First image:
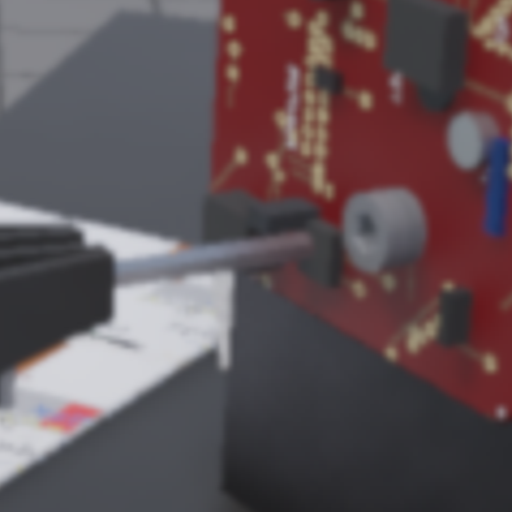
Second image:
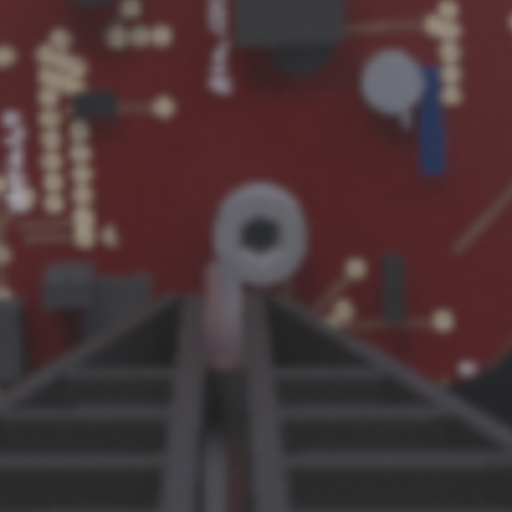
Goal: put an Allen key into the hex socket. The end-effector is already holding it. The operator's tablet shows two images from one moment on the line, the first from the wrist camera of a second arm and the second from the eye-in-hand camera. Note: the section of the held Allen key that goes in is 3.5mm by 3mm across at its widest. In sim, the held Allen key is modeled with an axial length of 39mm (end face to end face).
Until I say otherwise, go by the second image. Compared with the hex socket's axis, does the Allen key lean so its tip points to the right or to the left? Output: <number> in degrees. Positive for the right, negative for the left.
0
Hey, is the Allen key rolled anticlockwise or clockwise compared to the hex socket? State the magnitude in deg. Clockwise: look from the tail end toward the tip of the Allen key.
Can't tell exactly from this view: somewhere between 25° clockwise and 9° anticlockwise. A closer look or another angle would help.
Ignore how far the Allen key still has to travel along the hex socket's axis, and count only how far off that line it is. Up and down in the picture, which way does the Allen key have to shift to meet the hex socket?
Up
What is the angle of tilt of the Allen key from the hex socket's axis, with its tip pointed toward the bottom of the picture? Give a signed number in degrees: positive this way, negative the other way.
0
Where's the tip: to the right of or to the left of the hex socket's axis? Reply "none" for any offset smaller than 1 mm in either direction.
Left
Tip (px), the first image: (306, 246)
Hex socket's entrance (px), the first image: (365, 232)
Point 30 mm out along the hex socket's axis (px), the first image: (130, 268)
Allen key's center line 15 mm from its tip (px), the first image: (191, 263)
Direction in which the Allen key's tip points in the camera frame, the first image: [0.76, -0.13, 0.64]
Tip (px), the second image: (223, 274)
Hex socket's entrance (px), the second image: (260, 239)
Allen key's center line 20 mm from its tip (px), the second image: (223, 327)
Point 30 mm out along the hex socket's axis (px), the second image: (267, 317)
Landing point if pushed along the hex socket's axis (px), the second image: (223, 261)
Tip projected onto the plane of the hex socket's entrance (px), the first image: (345, 239)
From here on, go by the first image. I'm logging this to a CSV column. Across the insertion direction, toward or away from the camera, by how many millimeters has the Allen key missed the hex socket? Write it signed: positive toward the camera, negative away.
-4.2
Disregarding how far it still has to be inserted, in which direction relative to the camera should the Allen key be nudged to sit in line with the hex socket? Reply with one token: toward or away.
toward
